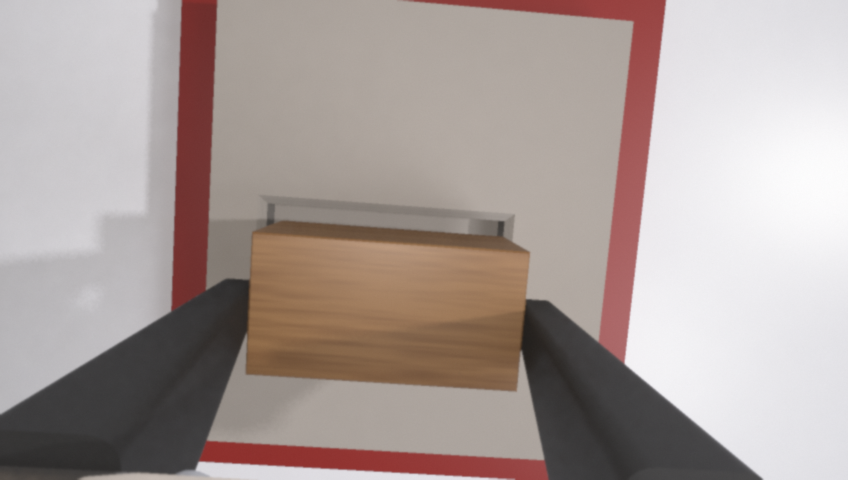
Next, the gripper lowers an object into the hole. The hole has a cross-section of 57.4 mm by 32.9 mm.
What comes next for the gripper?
It's lined up and straight, so push it straight in.
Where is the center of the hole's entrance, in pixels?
[382, 280]
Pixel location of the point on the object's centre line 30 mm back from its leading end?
[387, 310]
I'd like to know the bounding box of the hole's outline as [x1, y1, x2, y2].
[259, 203, 506, 354]
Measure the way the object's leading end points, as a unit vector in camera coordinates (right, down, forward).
[-0.04, -0.12, 0.99]
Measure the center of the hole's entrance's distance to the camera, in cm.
16.2 cm
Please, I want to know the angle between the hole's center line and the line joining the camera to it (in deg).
9°
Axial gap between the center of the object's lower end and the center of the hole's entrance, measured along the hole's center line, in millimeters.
Unclear when looking along the axis: about 0 to 11 mm. A look from the side would settle it.
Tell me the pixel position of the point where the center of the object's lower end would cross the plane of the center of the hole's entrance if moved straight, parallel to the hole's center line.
[389, 282]
